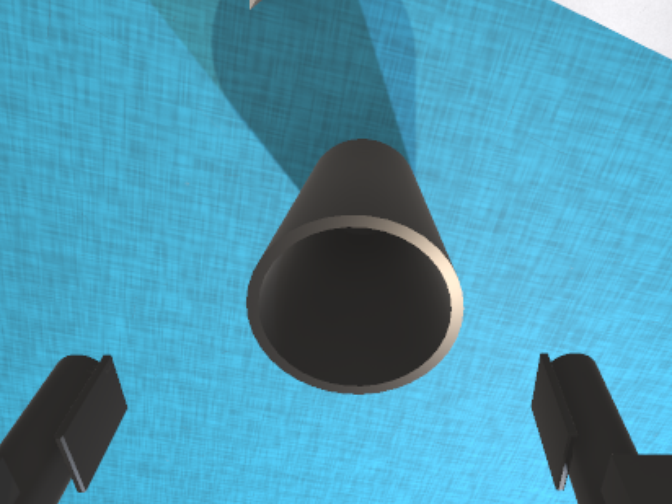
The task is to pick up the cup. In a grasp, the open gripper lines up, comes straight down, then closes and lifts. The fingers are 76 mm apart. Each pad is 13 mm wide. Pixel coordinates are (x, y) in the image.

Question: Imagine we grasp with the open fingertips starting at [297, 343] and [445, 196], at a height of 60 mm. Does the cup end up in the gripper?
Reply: Yes.
